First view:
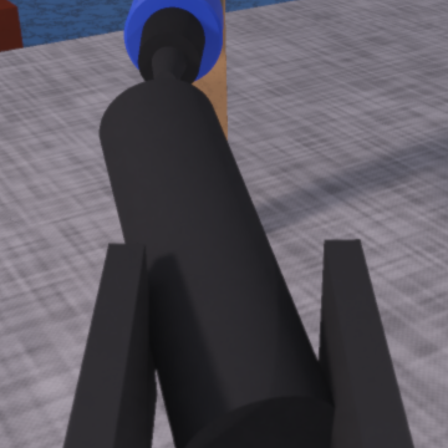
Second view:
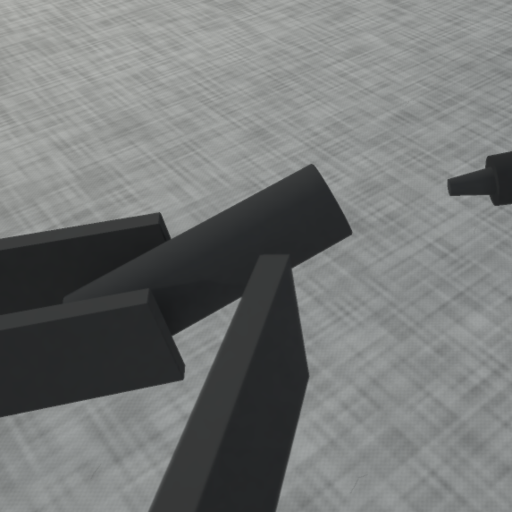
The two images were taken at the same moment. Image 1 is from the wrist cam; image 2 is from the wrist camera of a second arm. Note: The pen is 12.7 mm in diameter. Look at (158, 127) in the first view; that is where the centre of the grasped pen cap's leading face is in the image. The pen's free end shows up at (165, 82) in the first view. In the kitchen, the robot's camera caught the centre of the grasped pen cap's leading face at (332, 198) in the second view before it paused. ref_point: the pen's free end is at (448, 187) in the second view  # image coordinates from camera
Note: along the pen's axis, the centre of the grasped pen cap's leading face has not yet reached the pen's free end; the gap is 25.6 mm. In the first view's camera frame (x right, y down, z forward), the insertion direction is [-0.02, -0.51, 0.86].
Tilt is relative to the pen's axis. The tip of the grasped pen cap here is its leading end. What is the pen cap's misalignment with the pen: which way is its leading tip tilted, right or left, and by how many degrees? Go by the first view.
Left, 17 degrees

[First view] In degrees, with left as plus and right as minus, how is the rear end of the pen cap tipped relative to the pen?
-17°

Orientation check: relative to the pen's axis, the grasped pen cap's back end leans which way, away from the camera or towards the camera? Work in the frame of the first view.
Away

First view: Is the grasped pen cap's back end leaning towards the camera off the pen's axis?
No

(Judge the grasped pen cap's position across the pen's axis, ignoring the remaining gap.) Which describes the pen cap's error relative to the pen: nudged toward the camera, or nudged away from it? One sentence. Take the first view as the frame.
It's nudged toward the camera.

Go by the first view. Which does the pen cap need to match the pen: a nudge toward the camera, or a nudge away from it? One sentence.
It needs a nudge away from the camera.
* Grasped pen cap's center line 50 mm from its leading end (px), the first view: (249, 408)
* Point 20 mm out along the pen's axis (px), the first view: (157, 126)
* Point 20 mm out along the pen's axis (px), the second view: (359, 201)
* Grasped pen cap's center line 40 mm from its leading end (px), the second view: (159, 294)
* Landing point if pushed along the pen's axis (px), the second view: (449, 181)
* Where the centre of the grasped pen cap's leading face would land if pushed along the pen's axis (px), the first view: (168, 70)

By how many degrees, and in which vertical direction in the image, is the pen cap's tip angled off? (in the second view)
20° up

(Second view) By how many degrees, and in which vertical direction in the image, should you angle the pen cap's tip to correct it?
20° down

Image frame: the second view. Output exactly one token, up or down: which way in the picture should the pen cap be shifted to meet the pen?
down
